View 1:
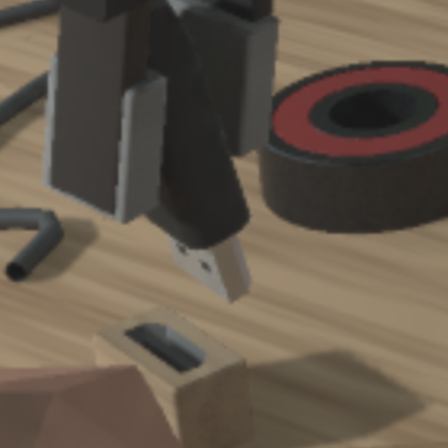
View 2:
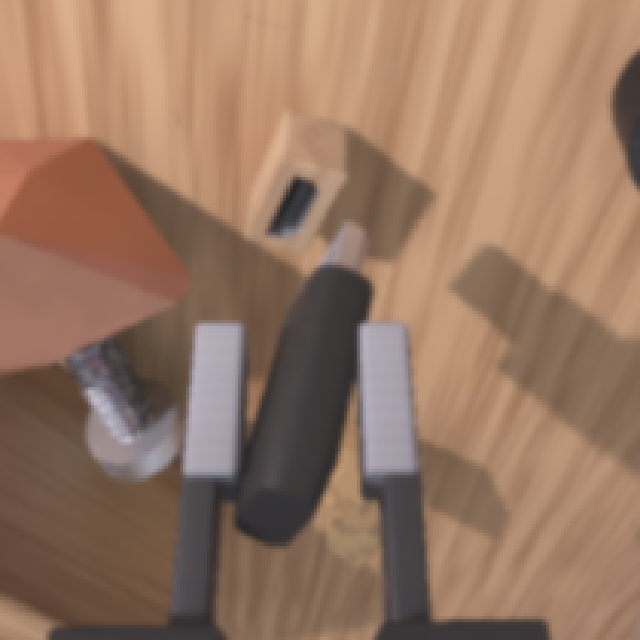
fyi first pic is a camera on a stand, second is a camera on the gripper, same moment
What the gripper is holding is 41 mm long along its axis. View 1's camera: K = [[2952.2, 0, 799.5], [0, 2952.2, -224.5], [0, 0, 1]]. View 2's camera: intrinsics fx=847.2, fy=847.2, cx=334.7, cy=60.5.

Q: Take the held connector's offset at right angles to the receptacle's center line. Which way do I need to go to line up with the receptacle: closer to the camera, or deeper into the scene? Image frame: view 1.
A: Closer to the camera.
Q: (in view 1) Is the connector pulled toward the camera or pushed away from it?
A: pushed
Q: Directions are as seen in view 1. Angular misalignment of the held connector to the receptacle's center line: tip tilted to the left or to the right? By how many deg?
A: right, 10°
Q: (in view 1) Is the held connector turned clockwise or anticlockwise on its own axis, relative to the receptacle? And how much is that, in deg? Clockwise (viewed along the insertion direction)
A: clockwise, 3°
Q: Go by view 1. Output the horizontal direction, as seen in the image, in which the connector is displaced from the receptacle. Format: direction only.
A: right
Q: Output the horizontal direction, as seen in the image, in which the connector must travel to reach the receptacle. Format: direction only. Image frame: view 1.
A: left
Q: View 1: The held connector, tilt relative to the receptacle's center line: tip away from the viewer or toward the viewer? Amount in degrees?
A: away, 5°
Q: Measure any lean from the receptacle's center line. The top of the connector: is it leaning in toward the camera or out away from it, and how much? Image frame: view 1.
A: In toward the camera, 5 degrees
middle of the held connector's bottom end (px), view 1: [218, 276]
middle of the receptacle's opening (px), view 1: [168, 345]
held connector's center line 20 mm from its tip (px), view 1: [173, 146]
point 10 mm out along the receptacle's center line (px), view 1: [159, 275]
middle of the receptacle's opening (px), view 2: [294, 209]
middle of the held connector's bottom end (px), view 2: [342, 253]
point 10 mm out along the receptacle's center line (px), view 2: [289, 260]
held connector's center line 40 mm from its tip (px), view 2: [276, 508]
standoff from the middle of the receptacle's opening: 6.5 mm
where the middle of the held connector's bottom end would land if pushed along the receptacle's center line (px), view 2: [343, 221]
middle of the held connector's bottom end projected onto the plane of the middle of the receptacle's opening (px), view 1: [223, 321]
